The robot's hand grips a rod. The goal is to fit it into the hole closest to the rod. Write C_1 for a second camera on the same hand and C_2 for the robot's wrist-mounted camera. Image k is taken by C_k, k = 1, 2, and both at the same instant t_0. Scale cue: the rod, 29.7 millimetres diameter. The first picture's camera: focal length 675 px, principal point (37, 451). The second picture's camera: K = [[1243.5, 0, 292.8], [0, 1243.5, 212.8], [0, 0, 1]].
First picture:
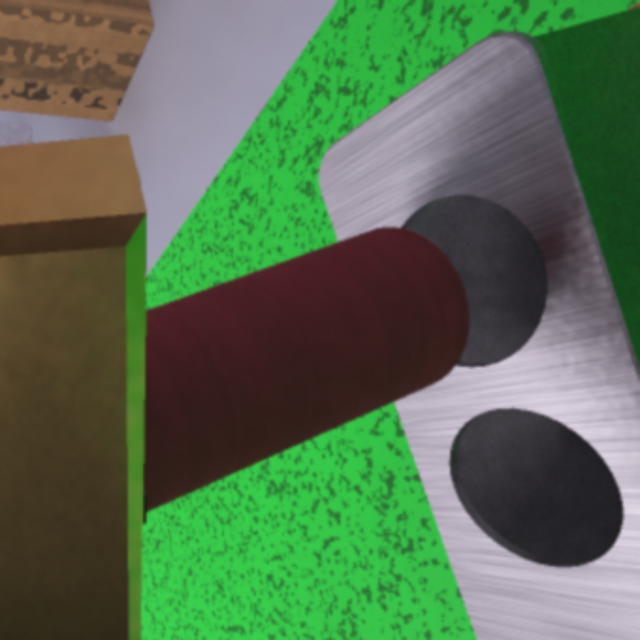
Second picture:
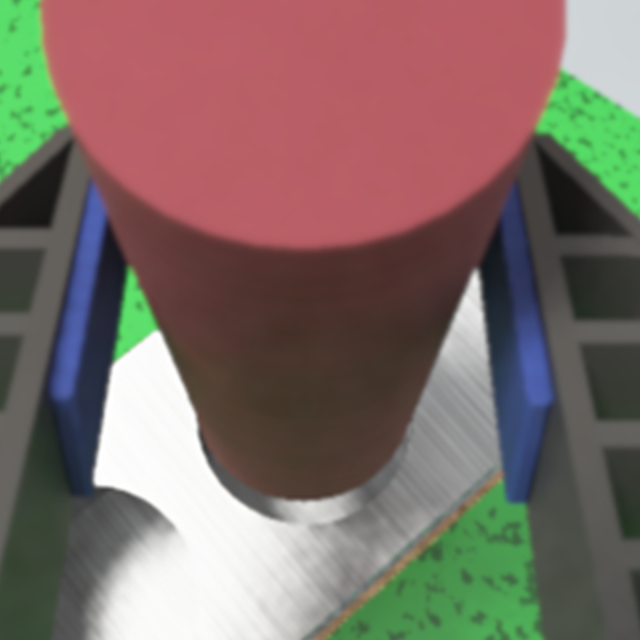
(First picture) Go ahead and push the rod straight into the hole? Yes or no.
Yes. It's lined up and straight, so push it straight in.
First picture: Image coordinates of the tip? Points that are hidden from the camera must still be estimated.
(392, 311)
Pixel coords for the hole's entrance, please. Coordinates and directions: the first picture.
(457, 284)
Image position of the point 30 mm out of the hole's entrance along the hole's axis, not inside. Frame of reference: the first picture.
(330, 335)
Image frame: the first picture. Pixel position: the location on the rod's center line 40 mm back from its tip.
(206, 385)
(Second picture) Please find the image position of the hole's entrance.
(303, 413)
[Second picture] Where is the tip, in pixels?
(303, 390)
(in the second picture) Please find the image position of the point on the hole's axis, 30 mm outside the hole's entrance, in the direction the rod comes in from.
(303, 366)
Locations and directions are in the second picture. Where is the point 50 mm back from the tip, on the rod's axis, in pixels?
(303, 282)
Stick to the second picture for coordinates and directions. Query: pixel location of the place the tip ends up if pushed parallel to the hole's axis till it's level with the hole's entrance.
(303, 413)
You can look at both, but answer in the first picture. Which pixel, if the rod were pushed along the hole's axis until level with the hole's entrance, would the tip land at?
(457, 284)
